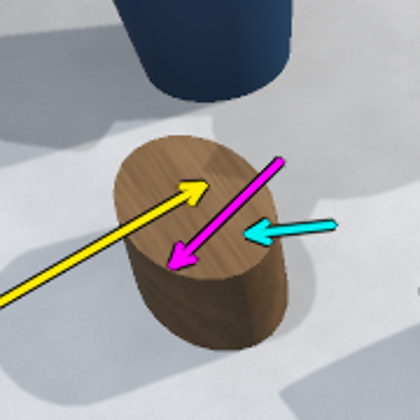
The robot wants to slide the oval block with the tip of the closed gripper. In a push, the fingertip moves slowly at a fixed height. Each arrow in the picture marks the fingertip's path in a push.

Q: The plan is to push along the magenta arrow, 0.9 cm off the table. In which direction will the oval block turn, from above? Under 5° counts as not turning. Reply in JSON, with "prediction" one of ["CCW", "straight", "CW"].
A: {"prediction": "CCW"}
